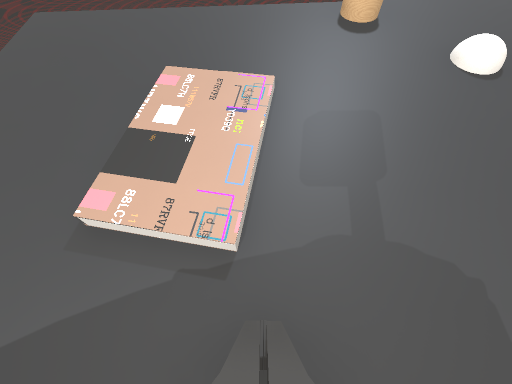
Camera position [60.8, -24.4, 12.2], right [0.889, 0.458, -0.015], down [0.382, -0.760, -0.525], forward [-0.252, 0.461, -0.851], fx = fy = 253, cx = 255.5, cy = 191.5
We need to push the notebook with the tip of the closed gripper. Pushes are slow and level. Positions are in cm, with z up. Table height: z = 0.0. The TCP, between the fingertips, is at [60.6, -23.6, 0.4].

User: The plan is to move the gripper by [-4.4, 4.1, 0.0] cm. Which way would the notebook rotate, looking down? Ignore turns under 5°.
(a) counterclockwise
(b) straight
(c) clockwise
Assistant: b
